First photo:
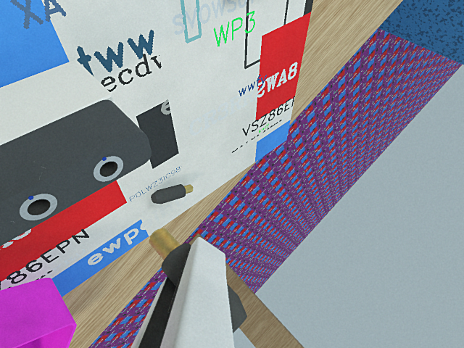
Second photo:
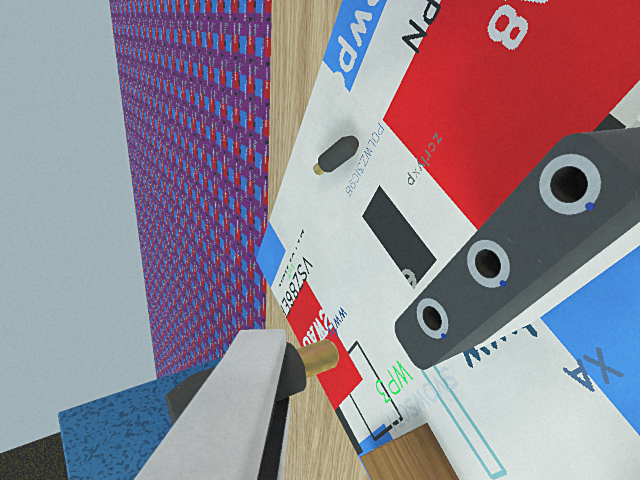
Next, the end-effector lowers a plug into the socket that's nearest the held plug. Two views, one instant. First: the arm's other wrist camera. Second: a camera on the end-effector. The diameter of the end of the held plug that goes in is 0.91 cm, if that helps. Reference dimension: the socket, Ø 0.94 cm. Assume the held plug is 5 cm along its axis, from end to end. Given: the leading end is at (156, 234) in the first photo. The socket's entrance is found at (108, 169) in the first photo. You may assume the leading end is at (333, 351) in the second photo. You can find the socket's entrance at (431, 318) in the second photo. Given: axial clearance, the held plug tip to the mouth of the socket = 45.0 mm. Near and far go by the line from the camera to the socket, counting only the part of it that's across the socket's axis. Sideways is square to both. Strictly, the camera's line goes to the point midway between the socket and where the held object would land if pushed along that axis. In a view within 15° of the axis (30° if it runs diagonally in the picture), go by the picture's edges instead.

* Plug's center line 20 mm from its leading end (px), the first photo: (185, 267)
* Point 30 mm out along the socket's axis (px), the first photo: (141, 207)
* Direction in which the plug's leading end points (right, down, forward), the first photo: [-0.69, -0.59, 0.43]
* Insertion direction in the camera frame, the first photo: [-0.66, -0.60, 0.45]
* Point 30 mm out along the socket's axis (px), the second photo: (369, 343)
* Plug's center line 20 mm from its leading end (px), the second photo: (275, 373)
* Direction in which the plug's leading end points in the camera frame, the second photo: [0.85, -0.20, 0.49]
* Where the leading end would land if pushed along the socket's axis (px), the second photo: (433, 313)
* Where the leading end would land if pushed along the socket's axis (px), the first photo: (105, 172)
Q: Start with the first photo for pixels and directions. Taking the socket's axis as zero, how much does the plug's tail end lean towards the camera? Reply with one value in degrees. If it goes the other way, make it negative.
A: -1.2
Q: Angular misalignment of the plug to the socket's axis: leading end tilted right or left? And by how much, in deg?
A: 1.8° left
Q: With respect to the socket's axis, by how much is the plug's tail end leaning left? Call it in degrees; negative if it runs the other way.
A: -1.8
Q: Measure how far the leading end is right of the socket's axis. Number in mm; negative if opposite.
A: -2.3
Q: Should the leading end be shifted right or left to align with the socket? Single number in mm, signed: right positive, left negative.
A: 2.3
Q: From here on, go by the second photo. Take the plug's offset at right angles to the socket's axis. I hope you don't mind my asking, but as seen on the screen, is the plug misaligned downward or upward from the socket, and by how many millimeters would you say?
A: Upward, 1.6 mm
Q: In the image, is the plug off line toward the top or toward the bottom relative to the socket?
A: Toward the top
